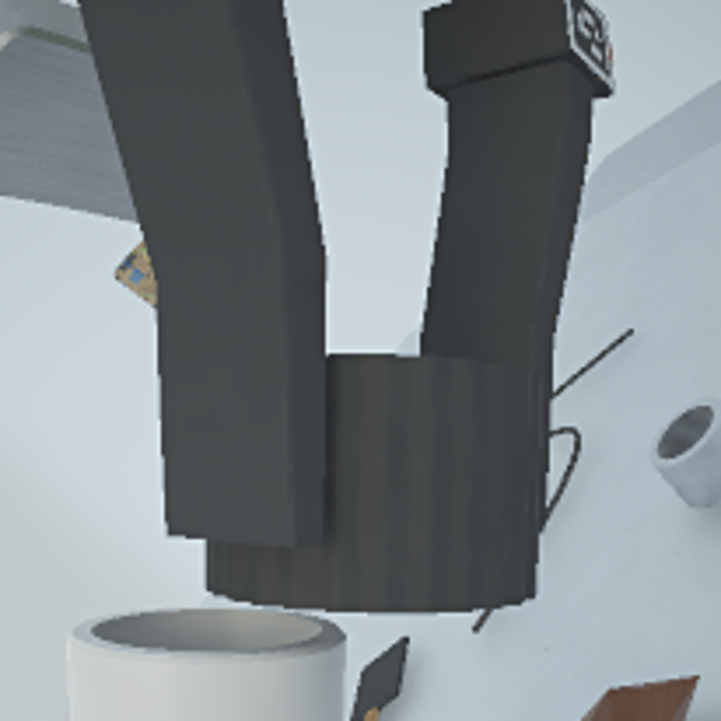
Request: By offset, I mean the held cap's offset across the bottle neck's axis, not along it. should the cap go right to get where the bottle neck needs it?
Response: no

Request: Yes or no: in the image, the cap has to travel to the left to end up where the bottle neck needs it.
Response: Yes
